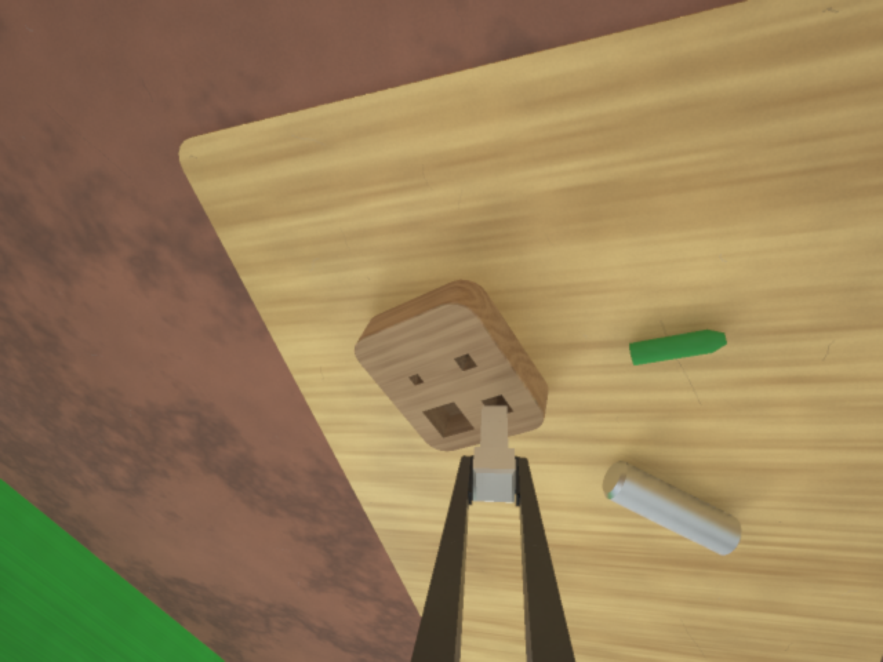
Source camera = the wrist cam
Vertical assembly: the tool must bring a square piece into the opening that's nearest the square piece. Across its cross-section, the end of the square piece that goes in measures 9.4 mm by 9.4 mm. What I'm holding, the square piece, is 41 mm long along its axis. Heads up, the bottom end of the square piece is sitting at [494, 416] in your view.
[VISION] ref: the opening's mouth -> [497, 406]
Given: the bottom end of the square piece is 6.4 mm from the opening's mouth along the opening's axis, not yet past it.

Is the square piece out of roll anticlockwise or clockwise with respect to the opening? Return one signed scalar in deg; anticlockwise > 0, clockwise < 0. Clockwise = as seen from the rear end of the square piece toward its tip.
-30
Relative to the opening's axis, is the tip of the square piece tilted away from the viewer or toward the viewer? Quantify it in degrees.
away, 14°
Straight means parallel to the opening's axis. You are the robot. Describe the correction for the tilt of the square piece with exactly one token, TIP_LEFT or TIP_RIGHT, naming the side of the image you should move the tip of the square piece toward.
TIP_RIGHT
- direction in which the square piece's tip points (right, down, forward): [0.08, -0.40, 0.91]
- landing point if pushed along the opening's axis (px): [497, 404]
